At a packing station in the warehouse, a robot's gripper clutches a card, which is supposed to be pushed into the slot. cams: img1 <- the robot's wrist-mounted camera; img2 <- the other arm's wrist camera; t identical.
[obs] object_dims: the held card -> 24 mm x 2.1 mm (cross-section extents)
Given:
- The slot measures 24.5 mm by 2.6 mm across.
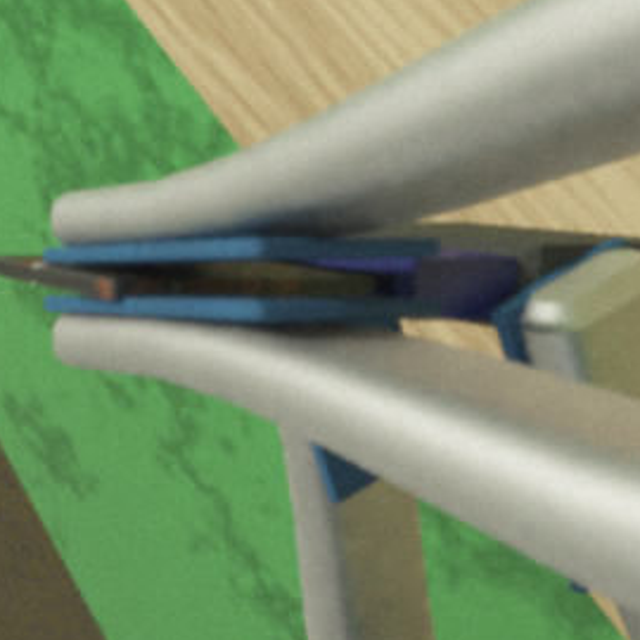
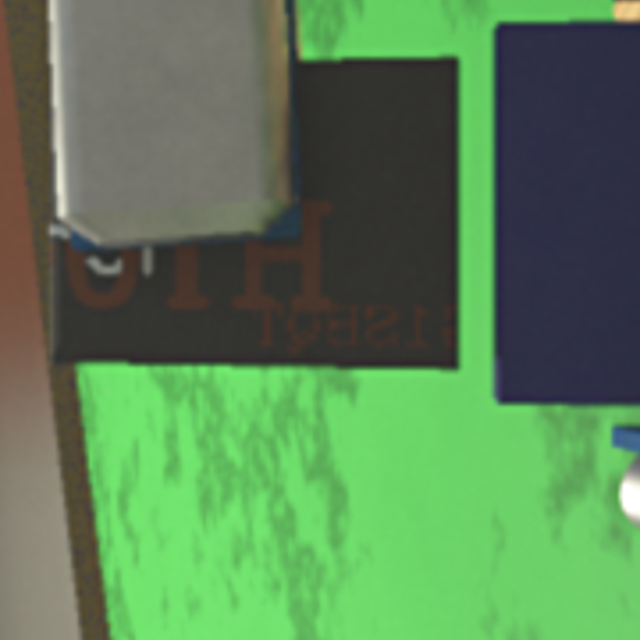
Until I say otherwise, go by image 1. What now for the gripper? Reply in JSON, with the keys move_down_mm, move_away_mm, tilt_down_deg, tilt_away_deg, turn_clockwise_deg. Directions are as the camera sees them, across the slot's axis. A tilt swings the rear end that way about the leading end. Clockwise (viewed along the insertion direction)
{"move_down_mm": 0.0, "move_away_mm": 0.0, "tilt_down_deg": 0, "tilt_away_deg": 0, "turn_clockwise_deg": 0}
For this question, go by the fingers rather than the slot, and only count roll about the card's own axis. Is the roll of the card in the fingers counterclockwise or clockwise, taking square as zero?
clockwise
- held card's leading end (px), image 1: (287, 274)
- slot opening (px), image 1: (305, 273)
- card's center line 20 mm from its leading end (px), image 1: (137, 275)
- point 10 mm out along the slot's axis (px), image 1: (232, 274)
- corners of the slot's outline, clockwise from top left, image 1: (229, 251), (397, 275), (395, 299), (227, 272)
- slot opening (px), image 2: (492, 213)
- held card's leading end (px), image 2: (460, 213)
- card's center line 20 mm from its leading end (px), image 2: (201, 213)
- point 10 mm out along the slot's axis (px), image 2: (360, 213)
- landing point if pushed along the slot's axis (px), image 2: (492, 213)
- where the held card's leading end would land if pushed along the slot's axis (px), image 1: (305, 273)
